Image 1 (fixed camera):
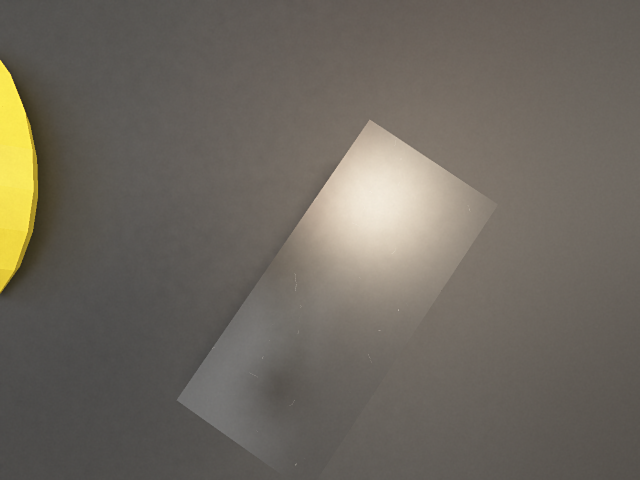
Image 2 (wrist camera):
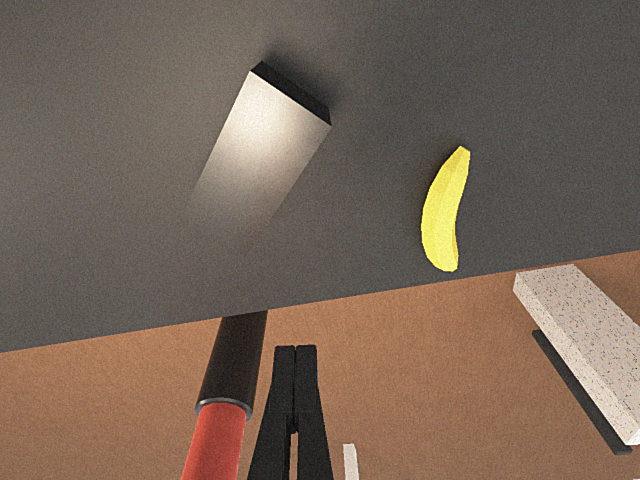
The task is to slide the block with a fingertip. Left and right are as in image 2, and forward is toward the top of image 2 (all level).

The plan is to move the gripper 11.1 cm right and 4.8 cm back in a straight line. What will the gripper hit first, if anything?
Nothing
